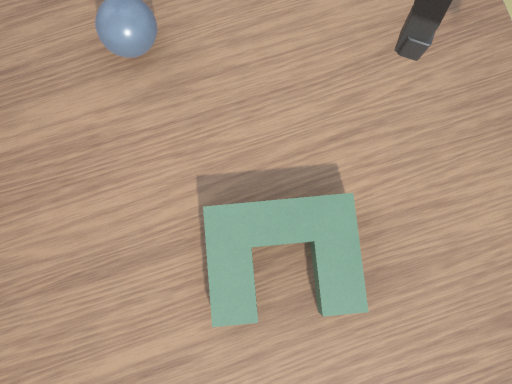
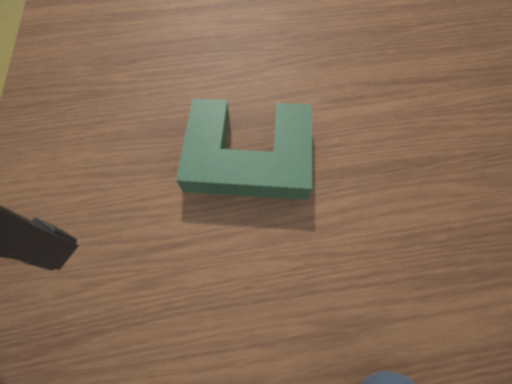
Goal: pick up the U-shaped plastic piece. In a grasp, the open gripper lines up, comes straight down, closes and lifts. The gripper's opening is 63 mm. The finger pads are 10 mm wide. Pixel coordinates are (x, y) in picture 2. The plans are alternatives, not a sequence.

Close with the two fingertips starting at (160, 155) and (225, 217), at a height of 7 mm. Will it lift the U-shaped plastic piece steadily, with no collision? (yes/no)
no

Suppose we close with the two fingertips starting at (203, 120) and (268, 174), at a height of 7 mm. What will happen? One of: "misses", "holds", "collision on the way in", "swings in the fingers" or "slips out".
collision on the way in

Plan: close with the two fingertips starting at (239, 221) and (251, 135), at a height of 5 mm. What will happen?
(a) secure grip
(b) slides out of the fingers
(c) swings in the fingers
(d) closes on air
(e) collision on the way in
a
